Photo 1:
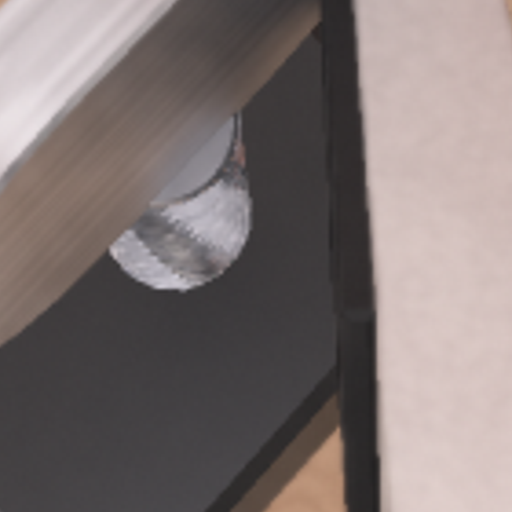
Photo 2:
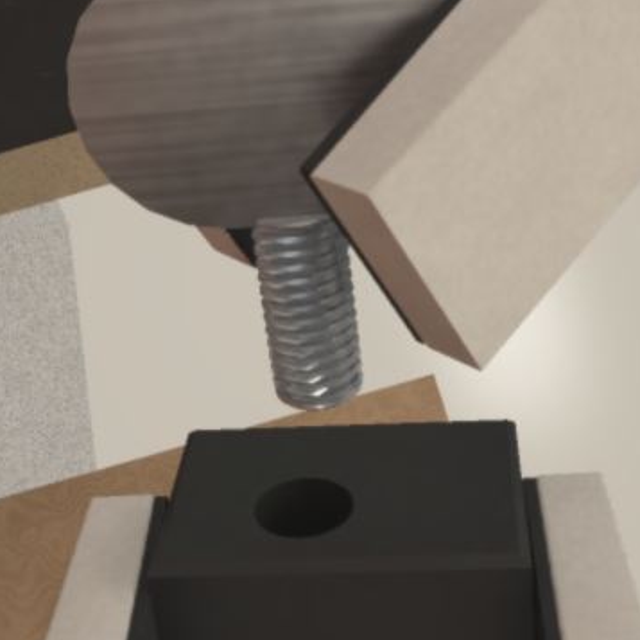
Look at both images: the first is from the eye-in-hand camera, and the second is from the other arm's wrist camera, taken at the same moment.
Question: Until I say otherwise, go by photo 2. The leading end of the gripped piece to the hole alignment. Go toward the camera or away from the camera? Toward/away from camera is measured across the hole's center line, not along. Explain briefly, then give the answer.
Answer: Photo 2: leading end at (319, 387), hole at (303, 507)
Photo 1: leading end at (175, 215), hole at (165, 184)
Let g be the gap along the axis, d the offset away from photo 2's camera, and s the offset to the right in photo 2
s ≈ 2.4 mm
In photo 2 it looks 10.1 mm out along the axis: 0.81 g + 0.58 d - 0.01 s = 10.1
In photo 1 it looks -1.6 mm out along the axis: 0.22 g - 0.74 d - 0.64 s = -1.6
Solving: g = 10.3 mm, d = 3.1 mm
So: Toward
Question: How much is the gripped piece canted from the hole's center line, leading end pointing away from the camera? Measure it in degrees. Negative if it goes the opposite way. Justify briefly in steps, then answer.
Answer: Leading end at (319, 387)
30 mm back along its center line: (276, 58)
If it were straight, that would be at (286, 54)
The difference has a component of 2.6 px toward the camera
At about 3.71 px/mm, that's 2.6 / 3.71 = 0.7 mm
Its rear end leans asin(0.7 / 30) = 1° that way, so its leading end points away from the camera
So: 1
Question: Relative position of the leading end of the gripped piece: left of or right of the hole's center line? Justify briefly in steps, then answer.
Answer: Leading end at (319, 387), hole at (303, 507)
Gap along the axis ≈ 10.2 mm
Pushed straight in, it lands at (328, 484)
Its miss has a component of 27.2 px right
Scale that way ≈ 11.15 px/mm
Offset = 27.2 / 11.15 = 2.4 mm
So: Right
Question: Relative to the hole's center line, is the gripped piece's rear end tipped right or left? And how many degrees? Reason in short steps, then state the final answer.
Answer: Leading end at (319, 387)
30 mm back along its center line: (276, 58)
If it were straight, that would be at (286, 54)
The difference has a component of 10.3 px left
At about 12.93 px/mm, that's 10.3 / 12.93 = 0.8 mm
Its rear end leans asin(0.8 / 30) = 2° that way, so its leading end points right
So: 2 degrees left
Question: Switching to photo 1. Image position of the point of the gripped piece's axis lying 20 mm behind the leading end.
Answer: (152, 107)
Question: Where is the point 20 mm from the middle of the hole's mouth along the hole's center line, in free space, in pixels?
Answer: (143, 96)
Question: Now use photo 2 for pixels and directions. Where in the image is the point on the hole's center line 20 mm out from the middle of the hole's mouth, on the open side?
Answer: (282, 306)
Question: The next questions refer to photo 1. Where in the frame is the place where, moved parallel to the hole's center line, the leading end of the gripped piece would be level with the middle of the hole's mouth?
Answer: (184, 253)
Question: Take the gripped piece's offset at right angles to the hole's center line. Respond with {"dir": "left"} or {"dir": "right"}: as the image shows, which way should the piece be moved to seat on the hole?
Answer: {"dir": "left"}
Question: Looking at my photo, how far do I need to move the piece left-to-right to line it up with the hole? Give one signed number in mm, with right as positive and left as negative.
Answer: -1.0 mm
